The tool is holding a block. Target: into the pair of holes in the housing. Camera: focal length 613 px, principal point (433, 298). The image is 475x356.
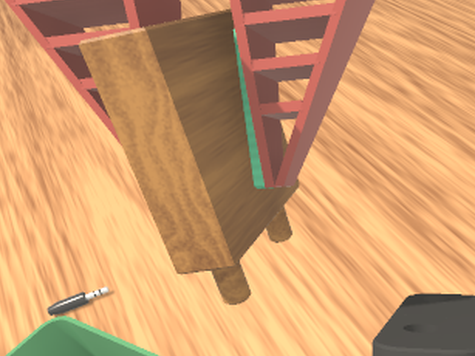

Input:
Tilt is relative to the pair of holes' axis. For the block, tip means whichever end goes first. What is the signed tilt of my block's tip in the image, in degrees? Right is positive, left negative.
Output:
14°
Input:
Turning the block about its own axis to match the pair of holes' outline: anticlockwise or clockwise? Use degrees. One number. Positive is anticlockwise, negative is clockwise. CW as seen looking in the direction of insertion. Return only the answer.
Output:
0
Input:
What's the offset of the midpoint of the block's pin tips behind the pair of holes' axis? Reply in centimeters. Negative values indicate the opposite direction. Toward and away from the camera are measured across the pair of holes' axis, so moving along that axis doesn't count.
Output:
+1.09
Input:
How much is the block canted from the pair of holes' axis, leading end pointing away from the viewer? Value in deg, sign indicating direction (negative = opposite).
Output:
+16
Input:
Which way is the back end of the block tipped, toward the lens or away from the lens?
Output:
Toward the lens
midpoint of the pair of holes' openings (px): (429, 312)
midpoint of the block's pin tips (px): (262, 266)
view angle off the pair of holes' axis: 78 deg
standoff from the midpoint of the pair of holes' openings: 0.71 cm
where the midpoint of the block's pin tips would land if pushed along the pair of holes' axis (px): (263, 302)
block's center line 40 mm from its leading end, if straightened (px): (255, 47)
